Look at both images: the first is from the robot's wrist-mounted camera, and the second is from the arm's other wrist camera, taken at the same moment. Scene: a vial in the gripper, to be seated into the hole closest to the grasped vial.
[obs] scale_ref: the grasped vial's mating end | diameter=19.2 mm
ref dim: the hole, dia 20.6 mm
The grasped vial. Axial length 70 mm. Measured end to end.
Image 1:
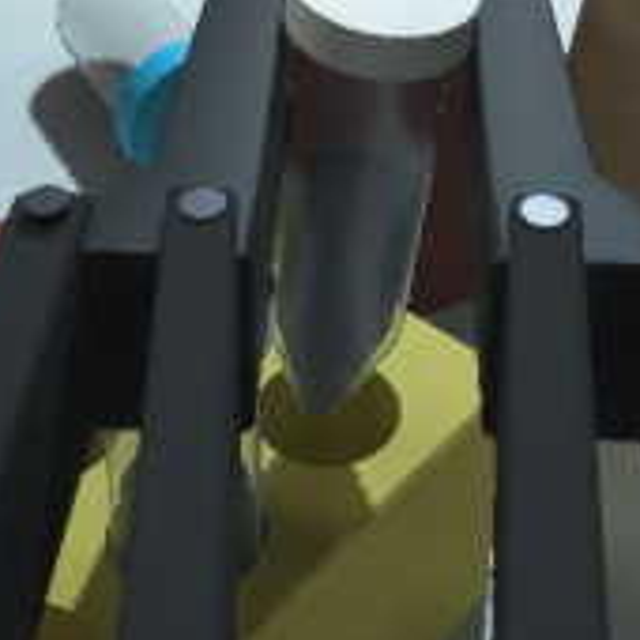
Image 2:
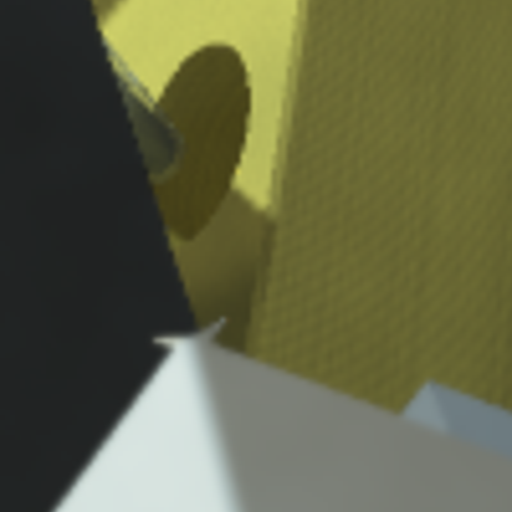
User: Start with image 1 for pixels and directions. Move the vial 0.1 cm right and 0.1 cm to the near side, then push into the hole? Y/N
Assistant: No. That move goes the wrong way. Tilt the vial's back end 6.4° left and 2.6° to the far side, pivoting on its tip. Shift the vial 0.1 cm right and 0.1 cm to the far side. Then slide it straight in.
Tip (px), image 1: (317,407)
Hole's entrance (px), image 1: (327,409)
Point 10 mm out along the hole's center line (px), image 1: (328,354)
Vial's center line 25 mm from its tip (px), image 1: (339,269)
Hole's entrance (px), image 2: (191,143)
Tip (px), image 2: (170,157)
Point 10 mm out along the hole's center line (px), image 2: (101,108)
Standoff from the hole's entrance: 0.2 cm
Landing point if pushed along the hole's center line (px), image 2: (187,164)
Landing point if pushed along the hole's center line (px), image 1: (317,417)
